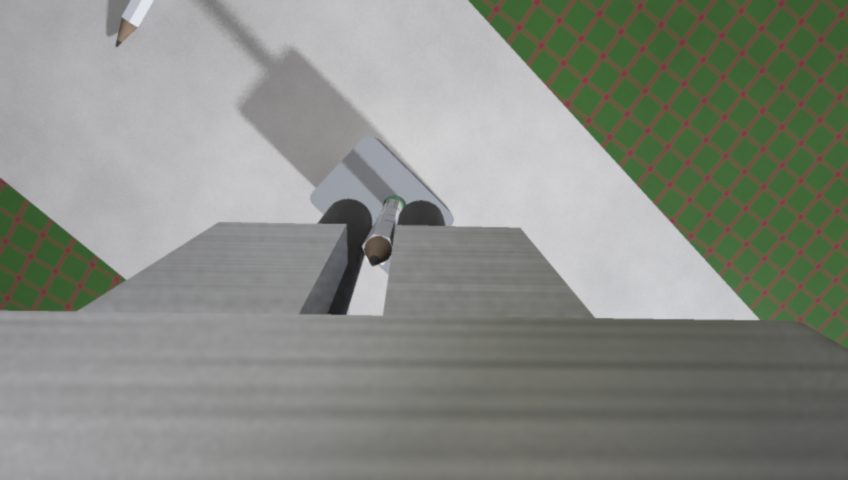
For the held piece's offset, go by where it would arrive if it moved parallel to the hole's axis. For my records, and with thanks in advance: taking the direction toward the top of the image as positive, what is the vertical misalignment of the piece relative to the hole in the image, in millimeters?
+2 mm
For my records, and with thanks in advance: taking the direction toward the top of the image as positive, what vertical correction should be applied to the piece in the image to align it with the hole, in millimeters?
-2 mm
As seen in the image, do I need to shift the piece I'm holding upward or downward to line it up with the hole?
downward
